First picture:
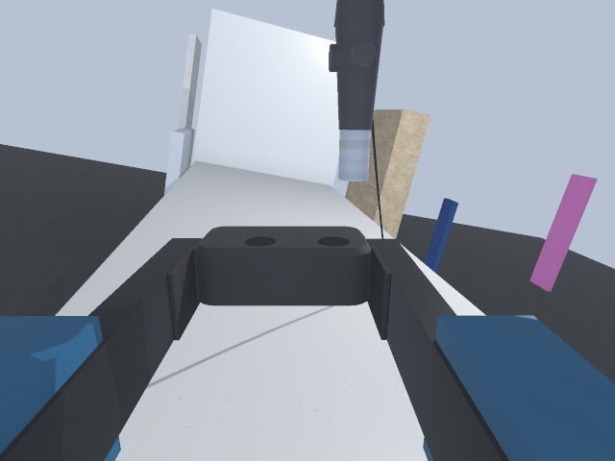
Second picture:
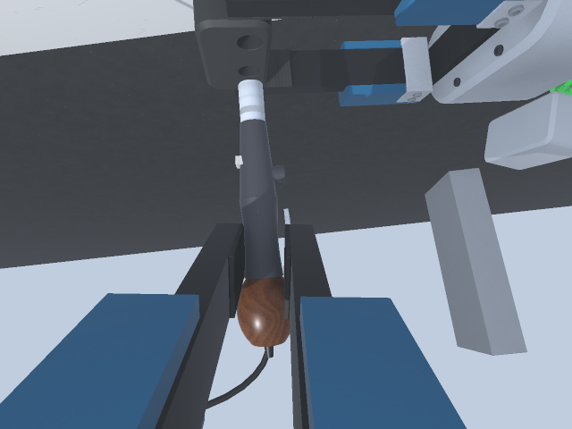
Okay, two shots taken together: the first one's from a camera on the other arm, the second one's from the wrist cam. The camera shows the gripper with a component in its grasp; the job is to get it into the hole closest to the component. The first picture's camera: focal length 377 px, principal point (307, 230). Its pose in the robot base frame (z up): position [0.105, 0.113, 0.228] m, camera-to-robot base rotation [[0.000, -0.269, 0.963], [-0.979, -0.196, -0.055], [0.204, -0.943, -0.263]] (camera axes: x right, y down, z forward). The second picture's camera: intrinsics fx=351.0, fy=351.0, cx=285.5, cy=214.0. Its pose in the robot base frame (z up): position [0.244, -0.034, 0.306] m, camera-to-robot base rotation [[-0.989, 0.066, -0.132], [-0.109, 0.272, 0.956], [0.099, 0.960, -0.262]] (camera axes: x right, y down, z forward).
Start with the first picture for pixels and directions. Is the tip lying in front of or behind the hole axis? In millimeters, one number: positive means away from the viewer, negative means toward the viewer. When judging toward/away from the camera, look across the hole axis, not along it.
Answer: +2.2

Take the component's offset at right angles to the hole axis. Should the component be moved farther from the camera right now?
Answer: No

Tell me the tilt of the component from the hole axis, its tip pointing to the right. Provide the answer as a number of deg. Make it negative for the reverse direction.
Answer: 0
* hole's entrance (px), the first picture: (332, 241)
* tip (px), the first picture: (353, 179)
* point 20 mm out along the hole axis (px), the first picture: (334, 185)
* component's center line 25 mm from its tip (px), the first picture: (356, 103)
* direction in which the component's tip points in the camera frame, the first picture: [-0.01, 0.96, 0.27]
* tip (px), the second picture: (250, 84)
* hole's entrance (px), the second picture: (250, 43)
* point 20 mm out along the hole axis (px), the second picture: (253, 86)
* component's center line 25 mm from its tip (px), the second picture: (254, 143)
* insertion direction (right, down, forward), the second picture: [-0.08, -0.99, 0.07]
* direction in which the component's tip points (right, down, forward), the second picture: [-0.08, -0.99, 0.07]
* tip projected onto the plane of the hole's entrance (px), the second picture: (246, 34)
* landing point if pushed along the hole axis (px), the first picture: (350, 240)

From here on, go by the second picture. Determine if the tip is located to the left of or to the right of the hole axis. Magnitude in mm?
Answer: 1.1 mm left

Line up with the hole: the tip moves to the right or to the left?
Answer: right
